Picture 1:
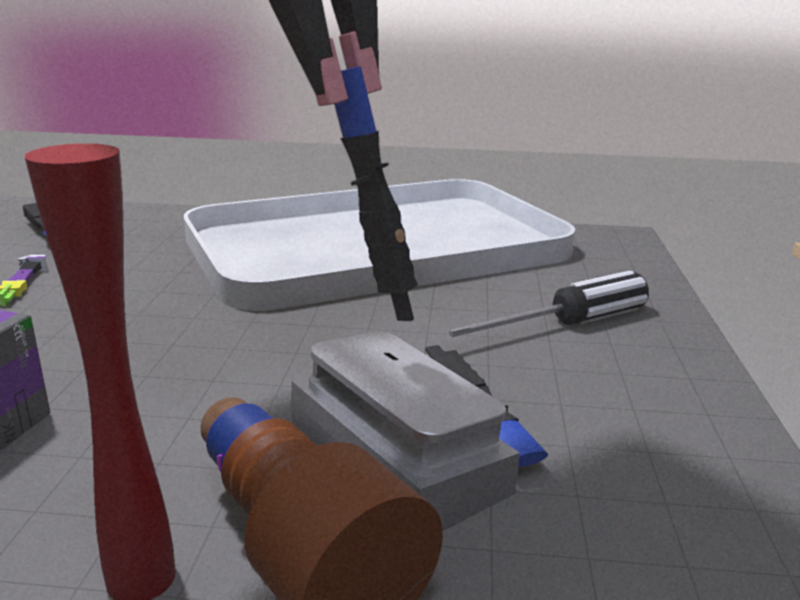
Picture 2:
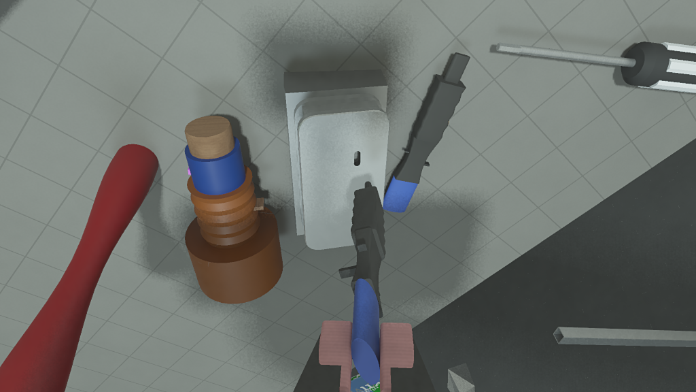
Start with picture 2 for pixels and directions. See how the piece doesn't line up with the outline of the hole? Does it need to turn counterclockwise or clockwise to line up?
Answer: clockwise
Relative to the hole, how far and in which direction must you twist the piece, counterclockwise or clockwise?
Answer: Twist it 16° clockwise.
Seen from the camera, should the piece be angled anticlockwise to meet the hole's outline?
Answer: No
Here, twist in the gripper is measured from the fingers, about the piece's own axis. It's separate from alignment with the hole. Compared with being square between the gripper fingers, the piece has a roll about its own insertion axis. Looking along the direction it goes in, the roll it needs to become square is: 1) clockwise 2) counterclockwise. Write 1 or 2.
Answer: 1
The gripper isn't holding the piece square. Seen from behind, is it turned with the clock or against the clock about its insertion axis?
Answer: It's turned against the clock.
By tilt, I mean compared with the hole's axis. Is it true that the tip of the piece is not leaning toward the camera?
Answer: Yes
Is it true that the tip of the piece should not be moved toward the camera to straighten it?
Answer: No
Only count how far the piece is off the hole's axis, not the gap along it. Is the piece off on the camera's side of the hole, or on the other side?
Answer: the other side
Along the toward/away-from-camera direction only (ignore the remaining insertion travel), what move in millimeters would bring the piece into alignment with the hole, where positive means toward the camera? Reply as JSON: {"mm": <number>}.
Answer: {"mm": 4.7}
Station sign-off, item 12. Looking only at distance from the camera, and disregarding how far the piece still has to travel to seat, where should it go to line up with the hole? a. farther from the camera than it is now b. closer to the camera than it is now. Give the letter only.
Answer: b
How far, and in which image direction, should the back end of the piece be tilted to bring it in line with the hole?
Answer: 10° to the right
